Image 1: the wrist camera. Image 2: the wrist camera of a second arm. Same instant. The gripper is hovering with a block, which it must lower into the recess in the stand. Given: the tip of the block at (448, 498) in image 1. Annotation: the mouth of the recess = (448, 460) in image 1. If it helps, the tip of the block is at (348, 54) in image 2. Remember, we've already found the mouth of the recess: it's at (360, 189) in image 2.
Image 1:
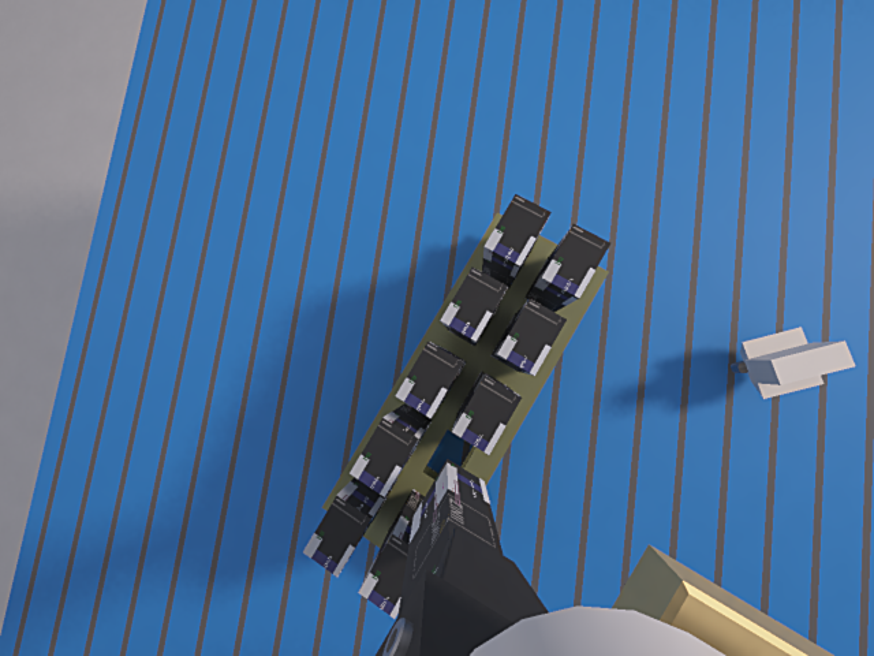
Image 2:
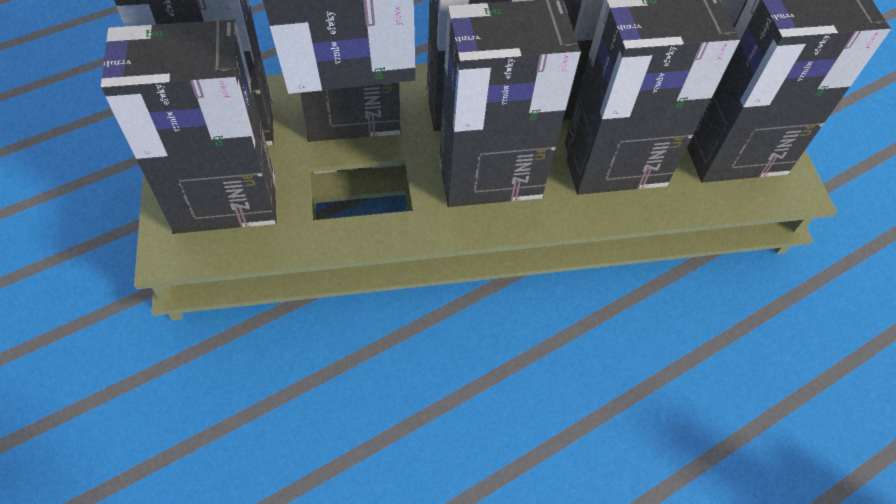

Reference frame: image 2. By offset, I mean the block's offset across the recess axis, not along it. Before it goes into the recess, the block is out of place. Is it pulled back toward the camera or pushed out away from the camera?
Pulled back
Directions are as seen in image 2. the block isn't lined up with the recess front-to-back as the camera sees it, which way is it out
forward, toward the camera
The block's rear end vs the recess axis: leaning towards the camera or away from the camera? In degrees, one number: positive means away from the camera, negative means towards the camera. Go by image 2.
-6
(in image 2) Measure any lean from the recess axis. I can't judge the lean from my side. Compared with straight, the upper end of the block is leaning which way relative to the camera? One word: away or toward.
toward
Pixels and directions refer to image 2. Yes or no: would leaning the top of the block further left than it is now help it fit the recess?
no
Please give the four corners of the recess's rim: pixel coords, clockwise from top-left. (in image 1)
(447, 429), (476, 447), (450, 491), (421, 473)
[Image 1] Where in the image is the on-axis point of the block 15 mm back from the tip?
(449, 516)
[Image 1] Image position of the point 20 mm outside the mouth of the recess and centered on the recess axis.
(446, 470)
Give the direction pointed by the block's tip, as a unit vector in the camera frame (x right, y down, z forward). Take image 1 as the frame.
[0.02, 0.02, 1.00]
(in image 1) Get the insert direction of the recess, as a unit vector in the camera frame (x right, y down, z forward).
[0.10, 0.11, 0.99]
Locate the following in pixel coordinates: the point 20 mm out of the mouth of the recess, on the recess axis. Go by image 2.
(356, 143)
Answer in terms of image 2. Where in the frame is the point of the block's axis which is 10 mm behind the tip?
(344, 22)
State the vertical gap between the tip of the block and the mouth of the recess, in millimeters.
54.7
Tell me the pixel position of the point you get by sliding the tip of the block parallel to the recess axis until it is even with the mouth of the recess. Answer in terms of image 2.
(362, 199)
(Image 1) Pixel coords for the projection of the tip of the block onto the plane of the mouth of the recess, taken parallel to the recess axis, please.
(454, 463)
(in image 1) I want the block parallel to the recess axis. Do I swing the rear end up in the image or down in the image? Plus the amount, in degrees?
5° up
